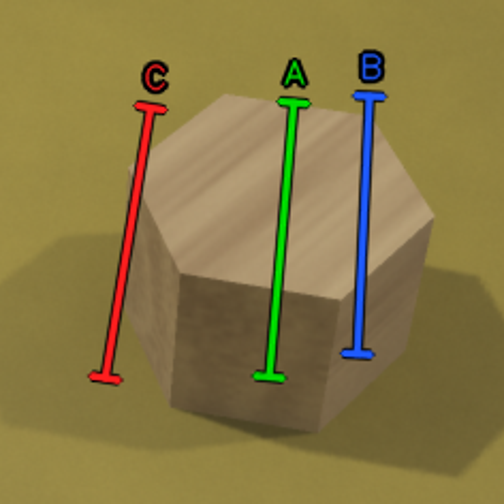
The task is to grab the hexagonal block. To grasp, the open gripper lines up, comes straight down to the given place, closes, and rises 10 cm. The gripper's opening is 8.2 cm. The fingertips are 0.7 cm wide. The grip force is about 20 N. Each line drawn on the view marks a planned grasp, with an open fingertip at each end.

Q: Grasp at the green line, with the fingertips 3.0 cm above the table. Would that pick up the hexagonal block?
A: Yes
